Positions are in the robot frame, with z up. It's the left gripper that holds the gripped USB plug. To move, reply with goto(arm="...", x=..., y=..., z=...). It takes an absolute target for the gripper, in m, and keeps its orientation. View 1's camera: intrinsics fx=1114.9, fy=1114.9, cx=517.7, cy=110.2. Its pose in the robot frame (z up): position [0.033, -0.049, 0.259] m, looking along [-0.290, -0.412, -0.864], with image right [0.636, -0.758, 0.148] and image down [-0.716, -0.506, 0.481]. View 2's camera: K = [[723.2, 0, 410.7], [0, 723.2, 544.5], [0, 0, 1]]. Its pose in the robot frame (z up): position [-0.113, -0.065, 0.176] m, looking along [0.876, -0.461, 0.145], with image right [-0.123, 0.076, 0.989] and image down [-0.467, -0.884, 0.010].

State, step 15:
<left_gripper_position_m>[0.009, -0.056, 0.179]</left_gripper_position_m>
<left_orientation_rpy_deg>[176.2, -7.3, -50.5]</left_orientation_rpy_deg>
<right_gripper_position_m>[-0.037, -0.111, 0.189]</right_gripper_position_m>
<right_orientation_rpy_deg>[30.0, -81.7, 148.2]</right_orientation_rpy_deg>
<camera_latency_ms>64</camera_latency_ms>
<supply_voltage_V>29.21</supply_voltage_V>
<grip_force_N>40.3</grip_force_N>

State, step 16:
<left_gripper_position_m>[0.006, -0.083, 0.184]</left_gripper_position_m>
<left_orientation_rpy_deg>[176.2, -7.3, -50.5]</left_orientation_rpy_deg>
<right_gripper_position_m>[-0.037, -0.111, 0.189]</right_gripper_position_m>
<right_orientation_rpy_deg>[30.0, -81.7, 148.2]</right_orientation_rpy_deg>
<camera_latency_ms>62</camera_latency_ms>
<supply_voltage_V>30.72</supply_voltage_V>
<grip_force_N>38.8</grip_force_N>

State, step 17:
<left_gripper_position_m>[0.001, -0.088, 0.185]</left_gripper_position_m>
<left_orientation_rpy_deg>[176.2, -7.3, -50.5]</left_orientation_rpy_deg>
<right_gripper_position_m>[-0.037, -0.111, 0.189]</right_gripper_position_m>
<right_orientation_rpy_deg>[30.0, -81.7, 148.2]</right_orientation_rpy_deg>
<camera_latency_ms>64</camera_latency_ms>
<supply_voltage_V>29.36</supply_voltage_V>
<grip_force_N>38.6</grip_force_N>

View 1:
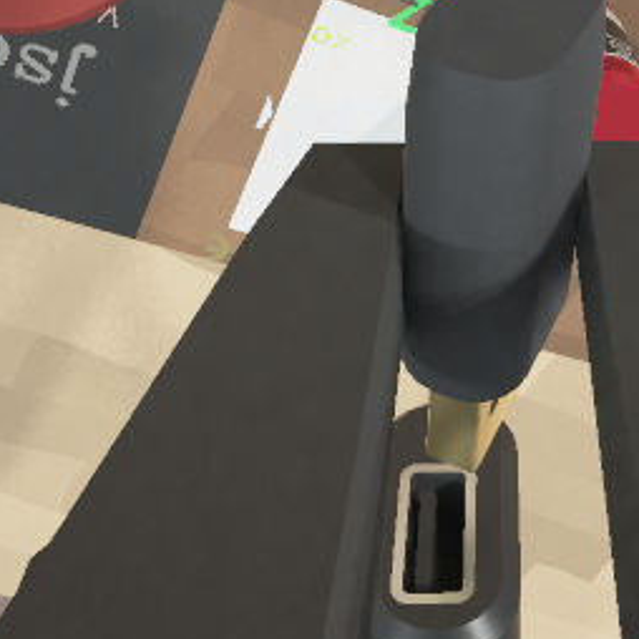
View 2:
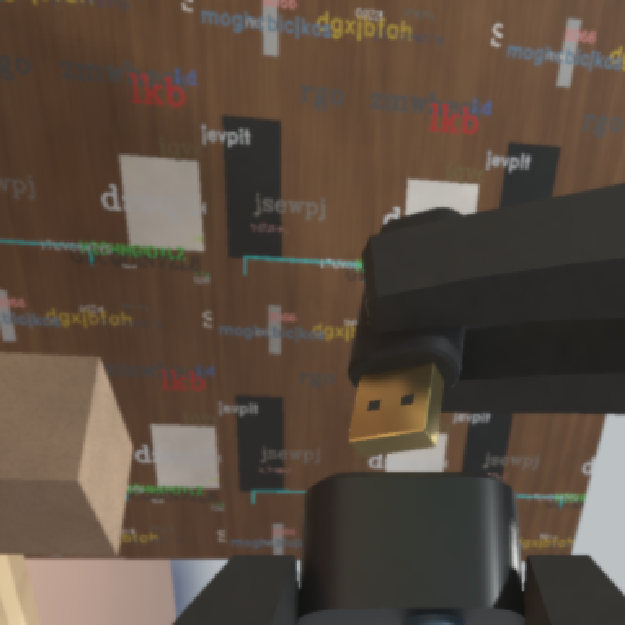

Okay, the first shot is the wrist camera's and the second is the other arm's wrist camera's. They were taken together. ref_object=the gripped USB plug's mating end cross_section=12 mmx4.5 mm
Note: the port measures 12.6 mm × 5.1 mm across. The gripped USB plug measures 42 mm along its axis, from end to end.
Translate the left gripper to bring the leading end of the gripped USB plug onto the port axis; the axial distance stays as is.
goto(arm="left", x=-0.002, y=-0.085, z=0.190)
